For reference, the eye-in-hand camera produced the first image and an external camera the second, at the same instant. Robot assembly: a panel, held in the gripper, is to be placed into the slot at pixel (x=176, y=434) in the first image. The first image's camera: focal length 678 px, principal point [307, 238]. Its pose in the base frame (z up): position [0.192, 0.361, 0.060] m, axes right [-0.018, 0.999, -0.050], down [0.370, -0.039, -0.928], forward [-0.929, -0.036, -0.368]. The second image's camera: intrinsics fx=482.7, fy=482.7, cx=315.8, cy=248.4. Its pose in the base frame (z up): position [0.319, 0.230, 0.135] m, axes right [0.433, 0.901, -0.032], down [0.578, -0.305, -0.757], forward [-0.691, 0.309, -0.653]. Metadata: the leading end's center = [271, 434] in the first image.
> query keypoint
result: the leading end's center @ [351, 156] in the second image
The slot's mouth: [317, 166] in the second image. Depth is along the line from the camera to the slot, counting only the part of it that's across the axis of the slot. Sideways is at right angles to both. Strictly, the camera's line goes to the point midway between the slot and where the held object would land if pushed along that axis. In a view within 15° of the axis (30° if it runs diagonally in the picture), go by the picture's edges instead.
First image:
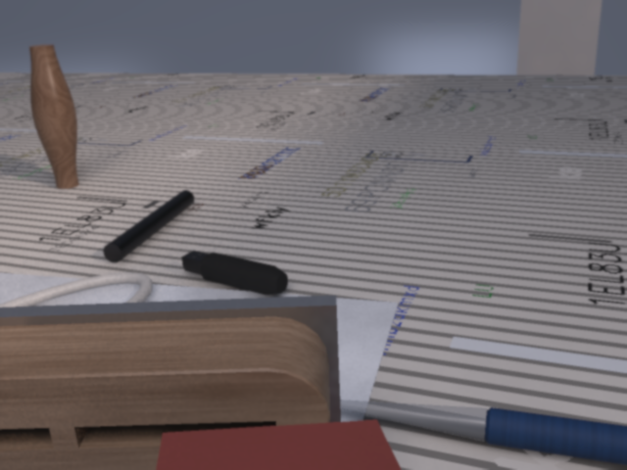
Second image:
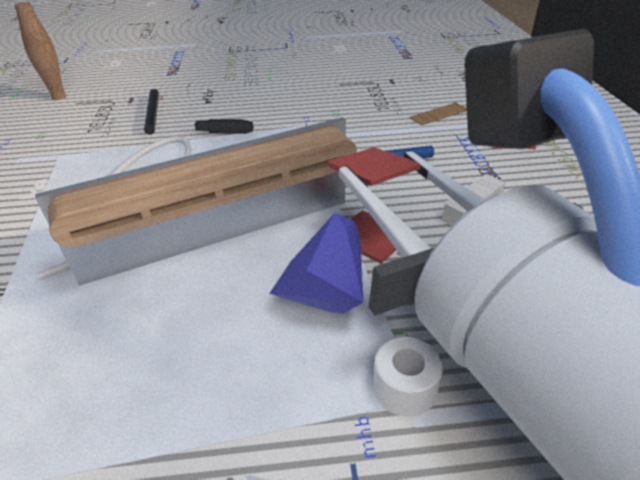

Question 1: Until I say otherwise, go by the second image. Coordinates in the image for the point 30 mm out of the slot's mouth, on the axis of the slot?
[341, 191]

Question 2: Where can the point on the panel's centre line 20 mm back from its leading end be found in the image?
[373, 165]

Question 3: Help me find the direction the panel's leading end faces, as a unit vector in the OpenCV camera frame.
[-0.55, -0.38, 0.74]

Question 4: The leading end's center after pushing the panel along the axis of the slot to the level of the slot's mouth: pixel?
[344, 149]

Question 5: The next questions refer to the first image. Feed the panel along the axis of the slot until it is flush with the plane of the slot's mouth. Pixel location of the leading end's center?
[275, 402]

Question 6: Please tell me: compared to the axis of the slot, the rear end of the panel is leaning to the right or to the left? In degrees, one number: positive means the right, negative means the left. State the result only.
5.6

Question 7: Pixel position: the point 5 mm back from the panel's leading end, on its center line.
[274, 450]

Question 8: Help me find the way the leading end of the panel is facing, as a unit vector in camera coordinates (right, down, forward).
[-0.12, -0.19, 0.97]

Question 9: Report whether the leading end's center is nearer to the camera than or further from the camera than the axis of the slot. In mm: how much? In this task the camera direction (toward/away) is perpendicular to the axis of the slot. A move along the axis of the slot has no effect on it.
10.6 mm nearer

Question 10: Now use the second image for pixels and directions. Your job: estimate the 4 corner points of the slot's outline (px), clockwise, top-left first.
[289, 170], [343, 155], [343, 162], [289, 177]

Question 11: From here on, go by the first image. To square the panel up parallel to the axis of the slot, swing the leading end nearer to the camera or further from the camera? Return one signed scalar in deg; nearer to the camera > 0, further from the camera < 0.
12.1

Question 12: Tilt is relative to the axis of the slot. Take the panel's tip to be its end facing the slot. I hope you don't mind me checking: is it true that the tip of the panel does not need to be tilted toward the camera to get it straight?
No

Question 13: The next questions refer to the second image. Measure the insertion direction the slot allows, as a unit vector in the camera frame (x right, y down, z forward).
[-0.43, -0.58, 0.69]

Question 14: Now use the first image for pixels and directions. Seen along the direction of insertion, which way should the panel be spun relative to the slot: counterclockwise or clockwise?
It should be spun counterclockwise.

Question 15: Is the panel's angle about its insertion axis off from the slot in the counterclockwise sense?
No.

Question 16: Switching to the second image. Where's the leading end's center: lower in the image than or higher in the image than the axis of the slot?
higher

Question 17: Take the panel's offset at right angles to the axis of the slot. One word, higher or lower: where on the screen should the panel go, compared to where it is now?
lower
